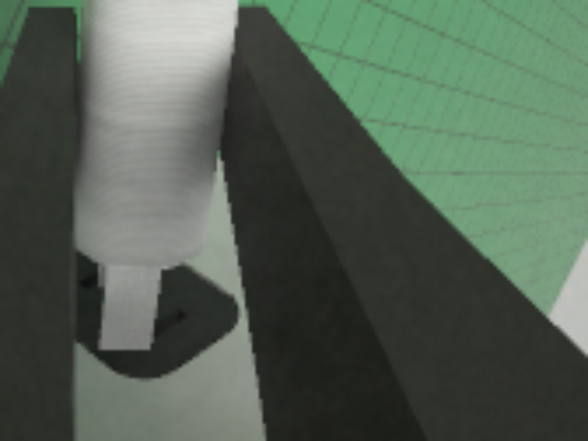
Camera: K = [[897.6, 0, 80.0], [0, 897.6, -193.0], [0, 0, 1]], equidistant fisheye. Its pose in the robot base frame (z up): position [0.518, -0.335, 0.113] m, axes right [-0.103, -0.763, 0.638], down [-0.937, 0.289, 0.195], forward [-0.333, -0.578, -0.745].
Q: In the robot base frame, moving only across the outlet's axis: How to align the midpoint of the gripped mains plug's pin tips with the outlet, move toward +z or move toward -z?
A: -z

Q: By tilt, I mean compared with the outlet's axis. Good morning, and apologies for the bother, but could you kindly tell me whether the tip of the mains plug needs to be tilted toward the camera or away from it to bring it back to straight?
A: Away

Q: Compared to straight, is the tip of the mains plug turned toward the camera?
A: Yes

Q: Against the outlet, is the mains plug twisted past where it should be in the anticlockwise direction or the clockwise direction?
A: clockwise

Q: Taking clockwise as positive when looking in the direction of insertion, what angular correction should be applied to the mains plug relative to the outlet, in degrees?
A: -40°

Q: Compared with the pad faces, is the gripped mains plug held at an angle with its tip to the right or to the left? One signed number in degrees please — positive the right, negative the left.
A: -3

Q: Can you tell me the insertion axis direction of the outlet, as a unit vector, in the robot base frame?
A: [-0.99, 0.13, 0.00]

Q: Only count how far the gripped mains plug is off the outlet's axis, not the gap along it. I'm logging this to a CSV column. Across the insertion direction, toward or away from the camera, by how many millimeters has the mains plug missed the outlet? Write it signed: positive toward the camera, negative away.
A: 4.3

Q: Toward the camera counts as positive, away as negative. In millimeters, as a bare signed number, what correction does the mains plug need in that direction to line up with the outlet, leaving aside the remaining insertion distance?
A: -4.3

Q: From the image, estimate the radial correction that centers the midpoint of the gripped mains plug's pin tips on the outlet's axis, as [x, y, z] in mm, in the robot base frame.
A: [-0.5, -3.8, -2.3]

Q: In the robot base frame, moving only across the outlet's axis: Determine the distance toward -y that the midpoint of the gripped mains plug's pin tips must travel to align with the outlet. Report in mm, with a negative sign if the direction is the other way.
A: 3.8

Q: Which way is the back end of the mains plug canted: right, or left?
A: It's canted right.

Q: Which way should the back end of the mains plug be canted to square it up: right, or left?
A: It should be canted left.
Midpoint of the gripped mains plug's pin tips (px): (122, 316)
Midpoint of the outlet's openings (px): (132, 299)
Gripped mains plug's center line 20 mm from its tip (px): (135, 195)
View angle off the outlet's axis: 44°
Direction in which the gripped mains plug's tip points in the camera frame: [-0.06, 0.99, 0.16]

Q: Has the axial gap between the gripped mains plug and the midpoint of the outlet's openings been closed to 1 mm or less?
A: Yes
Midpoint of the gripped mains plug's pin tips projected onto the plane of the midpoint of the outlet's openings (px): (122, 321)
